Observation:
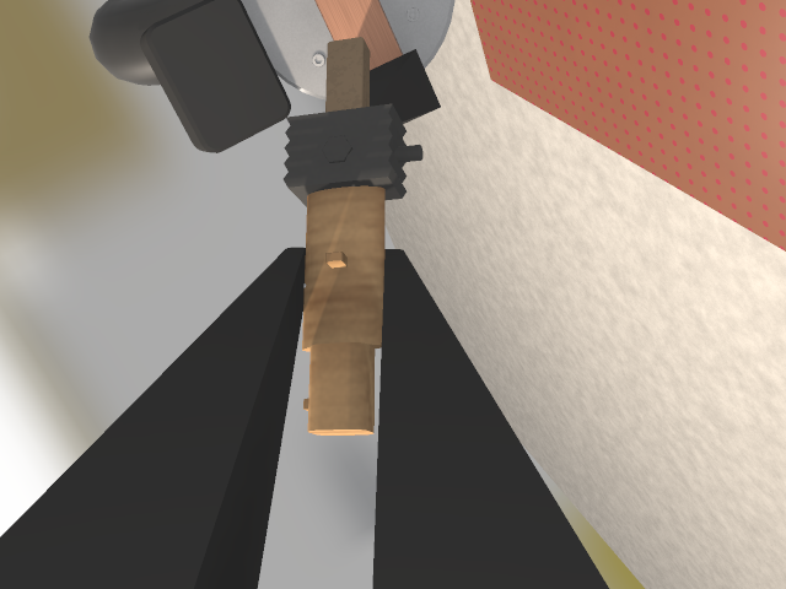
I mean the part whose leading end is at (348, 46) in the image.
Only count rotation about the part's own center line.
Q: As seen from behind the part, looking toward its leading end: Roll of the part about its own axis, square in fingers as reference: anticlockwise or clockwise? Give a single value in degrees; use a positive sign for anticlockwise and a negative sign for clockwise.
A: 15
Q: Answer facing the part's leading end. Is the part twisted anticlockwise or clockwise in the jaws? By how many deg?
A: Clockwise, 15°
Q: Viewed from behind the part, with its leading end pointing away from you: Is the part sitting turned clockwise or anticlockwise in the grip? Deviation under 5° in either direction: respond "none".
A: Anticlockwise
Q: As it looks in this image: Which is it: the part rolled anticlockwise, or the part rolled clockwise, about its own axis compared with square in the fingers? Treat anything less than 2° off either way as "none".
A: Anticlockwise
